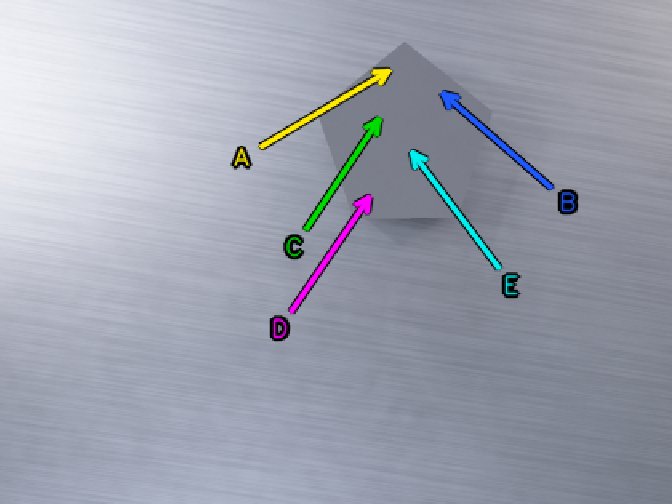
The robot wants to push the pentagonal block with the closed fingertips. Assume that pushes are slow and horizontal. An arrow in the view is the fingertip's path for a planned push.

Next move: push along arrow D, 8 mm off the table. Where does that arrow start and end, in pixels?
From [292, 310] to [369, 197]

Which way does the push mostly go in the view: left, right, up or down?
up

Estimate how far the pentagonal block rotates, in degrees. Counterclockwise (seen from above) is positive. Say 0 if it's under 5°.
0
